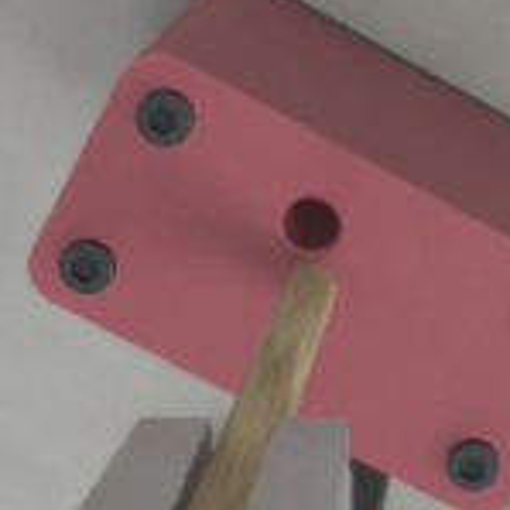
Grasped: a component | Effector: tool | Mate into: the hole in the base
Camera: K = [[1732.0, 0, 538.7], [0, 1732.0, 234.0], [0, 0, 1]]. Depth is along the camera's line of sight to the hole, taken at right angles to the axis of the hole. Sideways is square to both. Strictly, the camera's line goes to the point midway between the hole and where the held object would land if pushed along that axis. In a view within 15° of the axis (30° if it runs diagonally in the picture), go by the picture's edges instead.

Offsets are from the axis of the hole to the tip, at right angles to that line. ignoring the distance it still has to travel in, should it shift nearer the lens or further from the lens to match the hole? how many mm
nearer the lens, 5.2 mm
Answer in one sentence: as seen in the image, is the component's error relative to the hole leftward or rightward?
Its error is rightward.
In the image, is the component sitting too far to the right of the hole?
Yes
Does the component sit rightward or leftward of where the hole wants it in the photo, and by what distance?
Rightward, 2.2 mm
